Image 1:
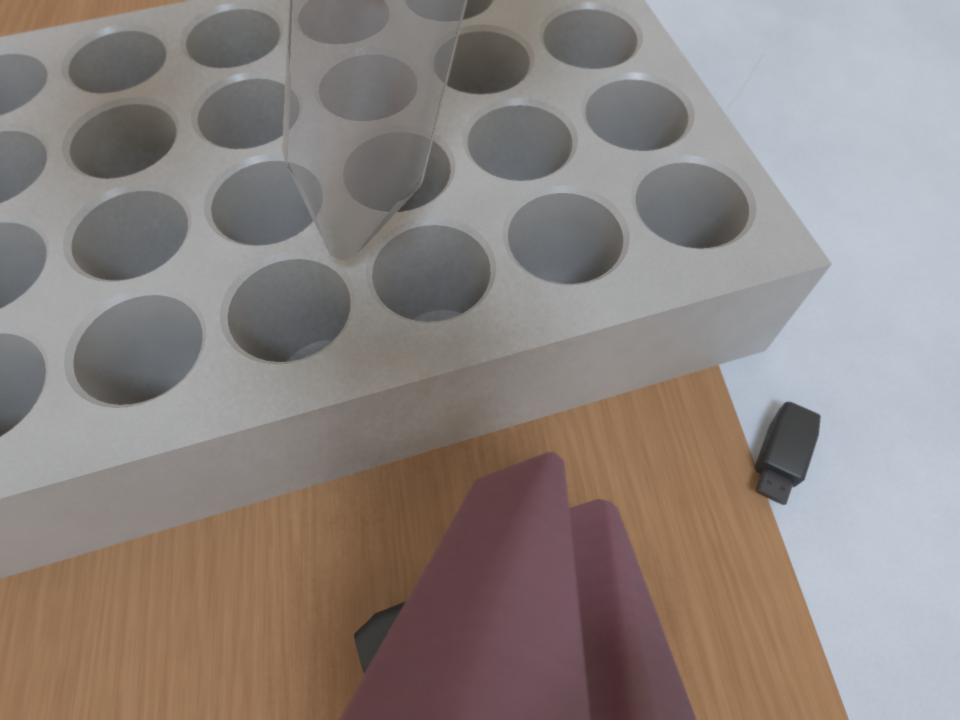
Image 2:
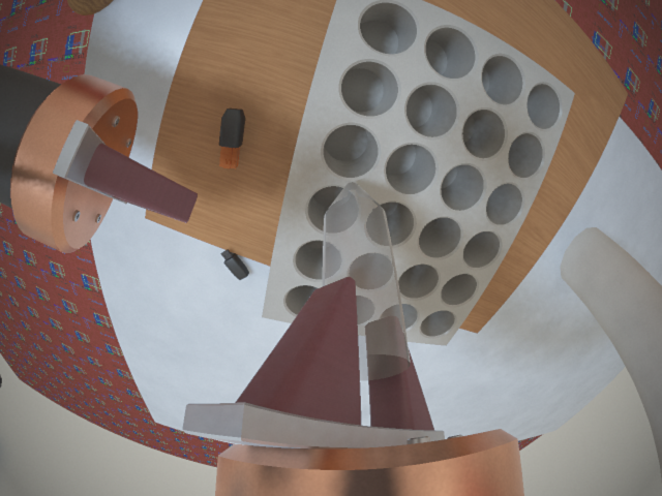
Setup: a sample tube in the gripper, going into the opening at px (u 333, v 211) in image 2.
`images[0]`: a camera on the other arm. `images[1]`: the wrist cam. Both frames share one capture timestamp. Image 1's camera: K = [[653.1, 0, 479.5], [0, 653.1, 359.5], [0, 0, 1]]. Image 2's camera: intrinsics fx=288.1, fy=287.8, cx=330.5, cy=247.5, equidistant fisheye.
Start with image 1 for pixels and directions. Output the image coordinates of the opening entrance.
(431, 268)
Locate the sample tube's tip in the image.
(342, 249)
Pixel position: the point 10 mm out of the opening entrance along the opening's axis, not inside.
(427, 242)
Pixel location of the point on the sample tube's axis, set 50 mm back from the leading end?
(372, 41)
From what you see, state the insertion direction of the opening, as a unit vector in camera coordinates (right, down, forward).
[0.01, 0.48, 0.88]
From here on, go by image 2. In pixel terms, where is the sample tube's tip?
(352, 187)
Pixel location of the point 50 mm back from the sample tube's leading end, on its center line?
(358, 264)
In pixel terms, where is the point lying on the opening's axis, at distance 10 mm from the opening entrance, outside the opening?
(333, 218)
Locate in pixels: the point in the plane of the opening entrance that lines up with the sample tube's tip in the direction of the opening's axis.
(350, 182)
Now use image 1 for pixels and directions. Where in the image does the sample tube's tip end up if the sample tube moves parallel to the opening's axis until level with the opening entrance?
(350, 273)
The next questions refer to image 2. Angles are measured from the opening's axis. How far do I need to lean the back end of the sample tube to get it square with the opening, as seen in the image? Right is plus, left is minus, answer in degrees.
3.8°
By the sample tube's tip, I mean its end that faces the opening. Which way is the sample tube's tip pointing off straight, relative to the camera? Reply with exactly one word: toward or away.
toward
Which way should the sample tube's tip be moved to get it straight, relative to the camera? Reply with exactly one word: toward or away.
away
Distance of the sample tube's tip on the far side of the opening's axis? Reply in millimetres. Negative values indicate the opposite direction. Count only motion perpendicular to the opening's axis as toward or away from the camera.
-15.7
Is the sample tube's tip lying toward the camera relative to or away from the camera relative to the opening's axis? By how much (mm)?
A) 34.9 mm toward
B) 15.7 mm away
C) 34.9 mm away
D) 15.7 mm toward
D
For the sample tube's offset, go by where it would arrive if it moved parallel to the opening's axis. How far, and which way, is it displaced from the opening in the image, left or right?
11.9 mm right
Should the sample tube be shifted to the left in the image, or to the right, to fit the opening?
It should be shifted to the left.
